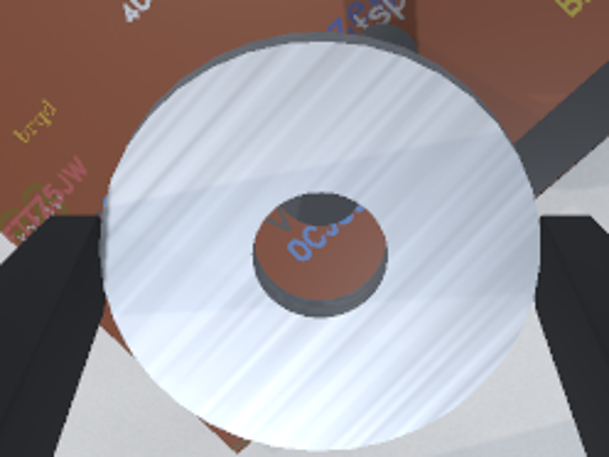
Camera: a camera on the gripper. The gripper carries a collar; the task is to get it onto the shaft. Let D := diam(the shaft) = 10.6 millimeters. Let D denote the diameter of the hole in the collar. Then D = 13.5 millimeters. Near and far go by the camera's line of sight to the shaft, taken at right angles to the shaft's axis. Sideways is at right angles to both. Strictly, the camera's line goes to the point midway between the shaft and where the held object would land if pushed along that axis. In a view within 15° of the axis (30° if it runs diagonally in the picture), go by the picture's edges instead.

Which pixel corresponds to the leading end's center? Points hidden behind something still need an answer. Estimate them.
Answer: [320, 239]
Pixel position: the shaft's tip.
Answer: [316, 182]
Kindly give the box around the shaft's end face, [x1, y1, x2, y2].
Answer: [271, 138, 362, 225]
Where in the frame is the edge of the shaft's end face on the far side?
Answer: [297, 220]
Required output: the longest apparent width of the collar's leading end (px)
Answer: 426
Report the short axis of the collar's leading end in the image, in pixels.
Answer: 394
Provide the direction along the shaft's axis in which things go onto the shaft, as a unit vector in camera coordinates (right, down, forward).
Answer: [0.19, -0.31, 0.93]
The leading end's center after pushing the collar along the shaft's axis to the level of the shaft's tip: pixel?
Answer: [344, 189]
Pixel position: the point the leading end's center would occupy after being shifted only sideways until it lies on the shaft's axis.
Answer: [289, 232]
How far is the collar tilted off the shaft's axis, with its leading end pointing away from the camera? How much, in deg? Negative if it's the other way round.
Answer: 6
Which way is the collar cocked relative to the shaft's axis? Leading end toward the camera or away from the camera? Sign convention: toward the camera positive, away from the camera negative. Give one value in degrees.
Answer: -6
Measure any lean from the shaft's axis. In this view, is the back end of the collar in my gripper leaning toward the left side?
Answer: No
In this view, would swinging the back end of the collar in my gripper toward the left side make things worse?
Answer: No
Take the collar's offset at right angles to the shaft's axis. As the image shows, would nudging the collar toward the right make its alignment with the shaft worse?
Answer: Yes
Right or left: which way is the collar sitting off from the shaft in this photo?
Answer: right
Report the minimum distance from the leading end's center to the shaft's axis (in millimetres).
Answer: 3.2
